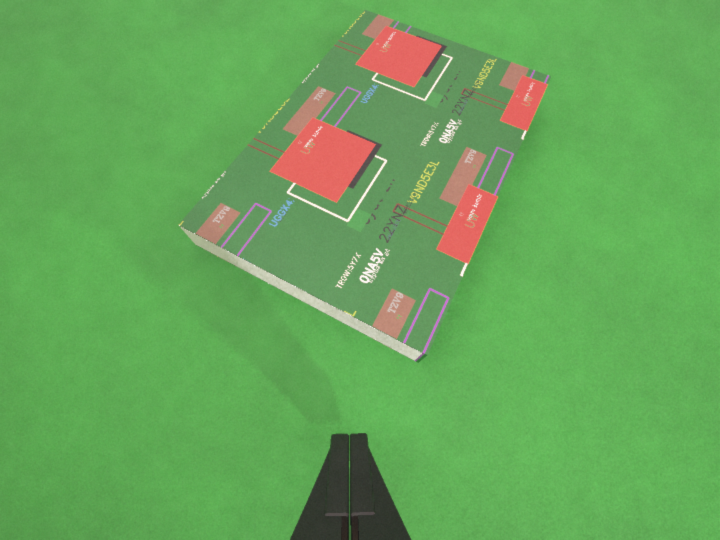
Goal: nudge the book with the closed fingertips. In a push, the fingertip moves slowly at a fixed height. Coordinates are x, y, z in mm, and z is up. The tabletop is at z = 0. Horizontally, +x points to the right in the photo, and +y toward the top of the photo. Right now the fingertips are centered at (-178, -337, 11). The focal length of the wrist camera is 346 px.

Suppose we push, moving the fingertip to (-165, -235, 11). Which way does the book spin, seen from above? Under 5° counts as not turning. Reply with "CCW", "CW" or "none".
none

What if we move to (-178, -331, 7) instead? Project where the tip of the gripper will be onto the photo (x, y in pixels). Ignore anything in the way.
(349, 428)

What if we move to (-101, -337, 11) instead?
(550, 446)

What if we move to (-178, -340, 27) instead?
(349, 462)

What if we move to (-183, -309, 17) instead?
(337, 368)

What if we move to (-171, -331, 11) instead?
(367, 429)
